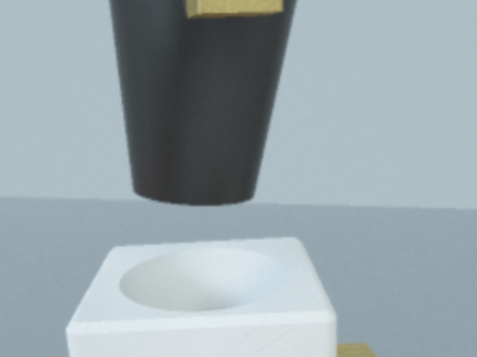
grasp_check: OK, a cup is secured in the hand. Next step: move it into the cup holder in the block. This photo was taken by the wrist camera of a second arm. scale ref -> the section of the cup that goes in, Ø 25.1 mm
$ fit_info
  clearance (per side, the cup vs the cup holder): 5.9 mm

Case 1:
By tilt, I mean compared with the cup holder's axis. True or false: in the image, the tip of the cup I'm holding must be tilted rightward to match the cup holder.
True
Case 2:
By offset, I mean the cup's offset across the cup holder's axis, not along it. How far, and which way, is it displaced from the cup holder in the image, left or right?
0.8 mm left
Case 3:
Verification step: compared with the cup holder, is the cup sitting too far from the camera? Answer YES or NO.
NO
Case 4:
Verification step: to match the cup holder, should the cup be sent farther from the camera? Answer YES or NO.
YES
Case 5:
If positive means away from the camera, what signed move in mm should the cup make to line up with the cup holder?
+2.7 mm
